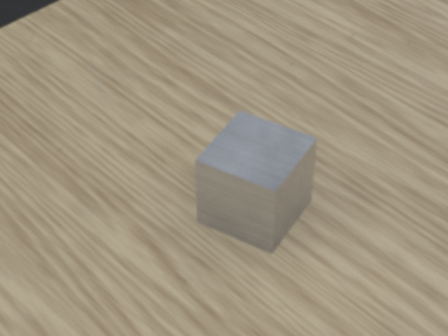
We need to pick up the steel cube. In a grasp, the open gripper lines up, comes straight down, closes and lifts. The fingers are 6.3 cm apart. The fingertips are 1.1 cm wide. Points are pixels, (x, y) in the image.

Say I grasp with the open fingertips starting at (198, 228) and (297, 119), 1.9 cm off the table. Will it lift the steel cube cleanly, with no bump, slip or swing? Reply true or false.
true
